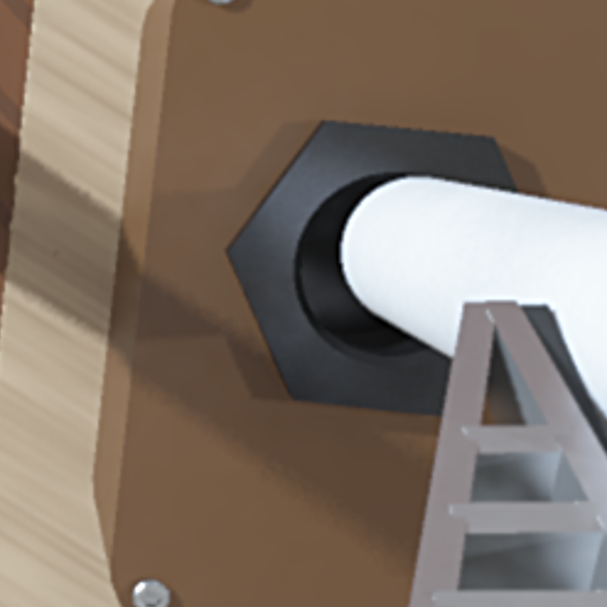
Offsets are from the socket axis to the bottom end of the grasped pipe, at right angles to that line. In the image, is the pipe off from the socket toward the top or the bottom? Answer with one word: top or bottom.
top
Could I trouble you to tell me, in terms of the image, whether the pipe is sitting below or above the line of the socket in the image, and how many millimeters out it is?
Above, 2.3 mm
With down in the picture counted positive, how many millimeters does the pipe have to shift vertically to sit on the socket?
2.3 mm
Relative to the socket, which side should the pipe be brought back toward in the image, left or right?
Left
